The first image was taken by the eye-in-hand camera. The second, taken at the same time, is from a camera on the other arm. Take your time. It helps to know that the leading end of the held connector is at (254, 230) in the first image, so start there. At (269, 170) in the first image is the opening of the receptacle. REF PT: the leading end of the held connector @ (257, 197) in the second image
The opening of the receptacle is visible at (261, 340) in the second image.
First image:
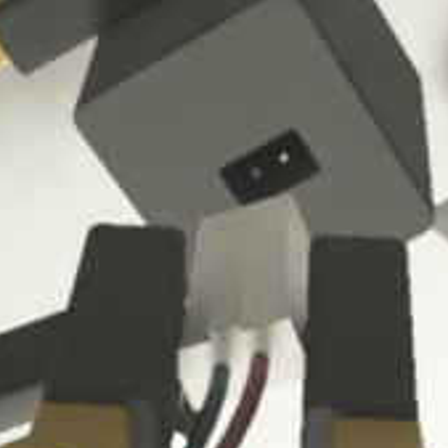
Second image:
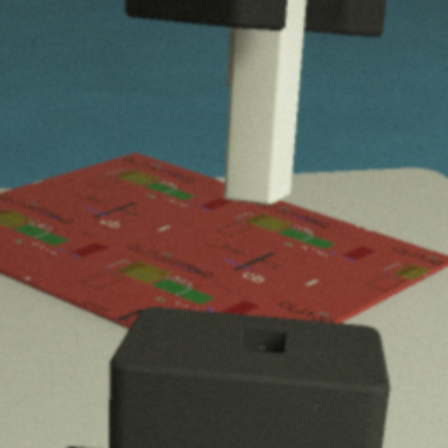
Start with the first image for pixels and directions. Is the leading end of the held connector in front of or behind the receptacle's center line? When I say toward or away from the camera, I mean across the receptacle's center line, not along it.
in front
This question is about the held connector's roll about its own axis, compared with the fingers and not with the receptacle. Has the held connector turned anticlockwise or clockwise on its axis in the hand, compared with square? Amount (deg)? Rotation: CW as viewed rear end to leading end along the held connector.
anticlockwise, 22 deg
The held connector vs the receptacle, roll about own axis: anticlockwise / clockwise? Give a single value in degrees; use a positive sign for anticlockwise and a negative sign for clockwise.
-12
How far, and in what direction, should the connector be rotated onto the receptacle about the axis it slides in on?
12 degrees counterclockwise
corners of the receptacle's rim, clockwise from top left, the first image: (215, 170), (294, 126), (323, 170), (245, 213)
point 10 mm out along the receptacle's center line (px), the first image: (266, 206)
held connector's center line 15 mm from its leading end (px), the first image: (248, 293)
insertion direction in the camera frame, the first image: [0.02, -0.56, 0.83]
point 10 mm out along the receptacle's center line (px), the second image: (267, 271)
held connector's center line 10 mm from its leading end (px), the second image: (263, 118)
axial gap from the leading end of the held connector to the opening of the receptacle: 19.9 mm
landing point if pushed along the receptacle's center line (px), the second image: (247, 339)
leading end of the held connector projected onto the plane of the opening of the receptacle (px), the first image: (261, 157)
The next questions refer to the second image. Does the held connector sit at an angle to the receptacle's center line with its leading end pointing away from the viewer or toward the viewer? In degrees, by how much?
0 deg
